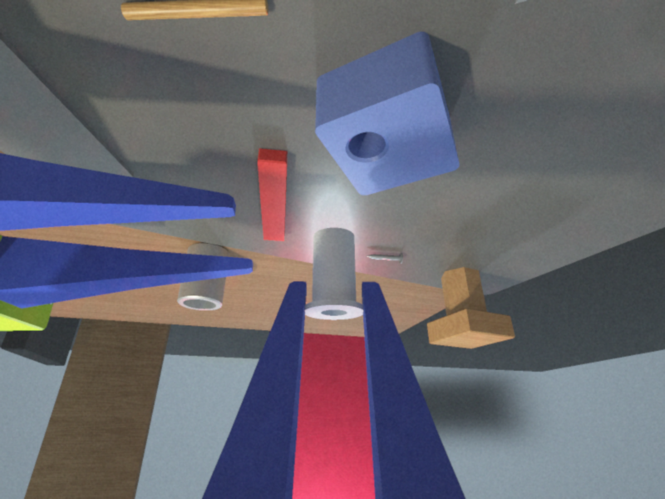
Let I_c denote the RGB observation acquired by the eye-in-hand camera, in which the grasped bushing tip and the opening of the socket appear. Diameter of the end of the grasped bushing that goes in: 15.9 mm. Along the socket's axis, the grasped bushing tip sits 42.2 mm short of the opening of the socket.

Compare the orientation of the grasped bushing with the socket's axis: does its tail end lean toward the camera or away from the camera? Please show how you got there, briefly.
If it were straight, the grasped bushing would be seen about 61° from end-on
It's seen about 64° from end-on
Its tail end leans 64 - 61 = 3° away from the camera, so its tip points toward the camera
=> away
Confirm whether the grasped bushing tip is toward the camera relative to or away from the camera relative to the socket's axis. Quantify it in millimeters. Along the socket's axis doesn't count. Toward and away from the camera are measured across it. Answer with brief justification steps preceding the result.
Tip at [333, 236], socket at [367, 148]
Gap along the axis ≈ 42.2 mm
Pushed straight in, it lands at [333, 152]
Its miss has a component of 3.4 px away from the camera
Scale that way ≈ 1.59 px/mm
Offset = 3.4 / 1.59 = 2.1 mm
=> away, 2.1 mm
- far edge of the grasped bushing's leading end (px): [335, 245]
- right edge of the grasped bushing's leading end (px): [354, 236]
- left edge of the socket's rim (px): [348, 148]
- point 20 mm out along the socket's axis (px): [369, 185]
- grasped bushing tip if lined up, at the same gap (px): [371, 232]
